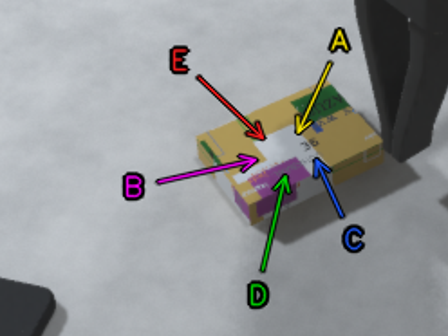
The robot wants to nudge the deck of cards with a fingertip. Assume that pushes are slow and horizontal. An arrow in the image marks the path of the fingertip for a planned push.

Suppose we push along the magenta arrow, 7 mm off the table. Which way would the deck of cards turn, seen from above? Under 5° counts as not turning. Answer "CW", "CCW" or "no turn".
no turn
